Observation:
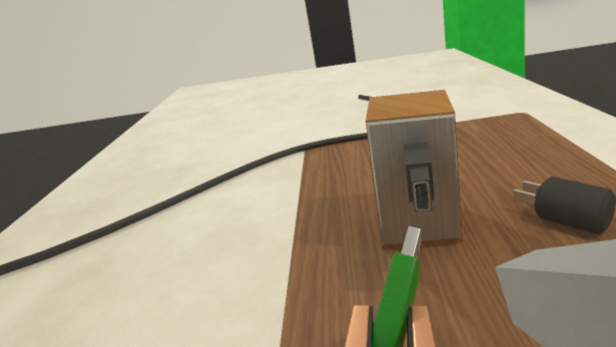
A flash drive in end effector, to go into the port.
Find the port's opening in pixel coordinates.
(422, 196)

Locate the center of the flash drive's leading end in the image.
(415, 234)

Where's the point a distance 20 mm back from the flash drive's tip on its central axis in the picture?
(401, 287)

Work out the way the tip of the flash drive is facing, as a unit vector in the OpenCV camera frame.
[0.27, -0.76, 0.60]

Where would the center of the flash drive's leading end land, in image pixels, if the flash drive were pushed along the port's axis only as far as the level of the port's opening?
(411, 197)

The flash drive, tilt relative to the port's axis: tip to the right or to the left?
right

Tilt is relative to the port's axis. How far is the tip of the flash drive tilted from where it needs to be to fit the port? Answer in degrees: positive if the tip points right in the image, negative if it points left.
+19°

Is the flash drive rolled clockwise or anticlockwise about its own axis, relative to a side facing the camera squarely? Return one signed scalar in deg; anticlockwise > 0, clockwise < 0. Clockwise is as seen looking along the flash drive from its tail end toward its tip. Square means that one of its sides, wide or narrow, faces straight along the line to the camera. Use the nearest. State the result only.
+8

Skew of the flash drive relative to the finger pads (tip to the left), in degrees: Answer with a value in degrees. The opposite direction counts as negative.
-15

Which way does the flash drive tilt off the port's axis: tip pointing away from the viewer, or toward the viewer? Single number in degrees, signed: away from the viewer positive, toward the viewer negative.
-30

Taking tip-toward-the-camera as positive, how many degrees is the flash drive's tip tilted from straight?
30 degrees
